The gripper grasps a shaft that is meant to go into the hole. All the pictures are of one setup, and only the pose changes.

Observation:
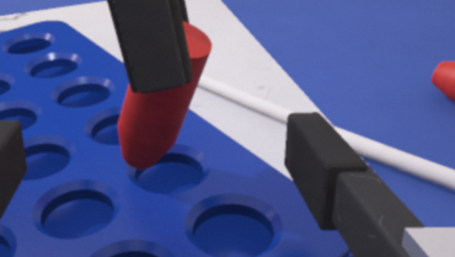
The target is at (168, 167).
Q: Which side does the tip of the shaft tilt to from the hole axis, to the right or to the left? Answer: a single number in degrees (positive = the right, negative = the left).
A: -19

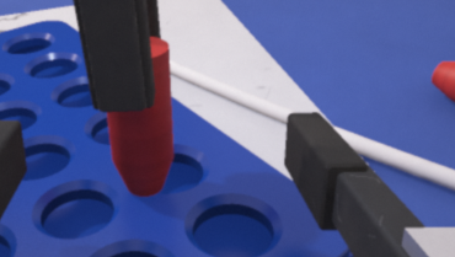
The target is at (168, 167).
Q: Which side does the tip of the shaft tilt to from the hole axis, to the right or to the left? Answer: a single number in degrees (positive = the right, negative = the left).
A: -1

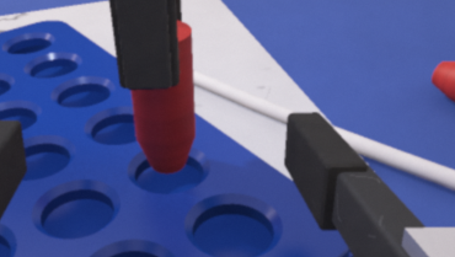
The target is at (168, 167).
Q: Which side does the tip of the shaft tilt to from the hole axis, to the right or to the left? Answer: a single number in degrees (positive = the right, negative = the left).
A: 0

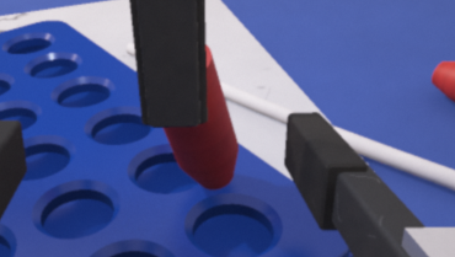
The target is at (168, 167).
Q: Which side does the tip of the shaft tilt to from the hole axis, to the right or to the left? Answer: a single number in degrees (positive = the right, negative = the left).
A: 13

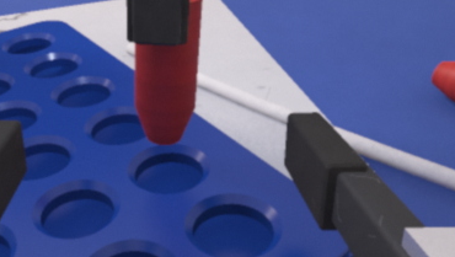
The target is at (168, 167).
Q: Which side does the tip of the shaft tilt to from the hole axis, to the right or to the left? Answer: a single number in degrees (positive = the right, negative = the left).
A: -6

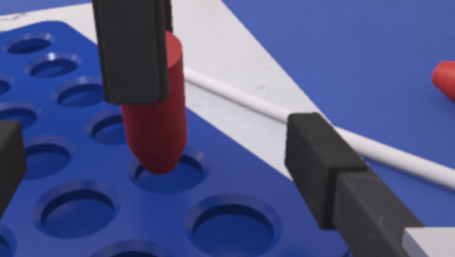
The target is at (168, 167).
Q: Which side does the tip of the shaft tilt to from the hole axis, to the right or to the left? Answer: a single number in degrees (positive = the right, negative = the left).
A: 1

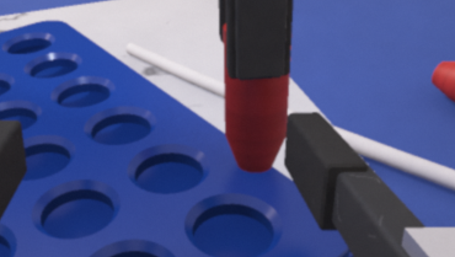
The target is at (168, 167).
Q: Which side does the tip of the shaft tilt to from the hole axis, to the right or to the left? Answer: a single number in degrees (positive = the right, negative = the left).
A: 1
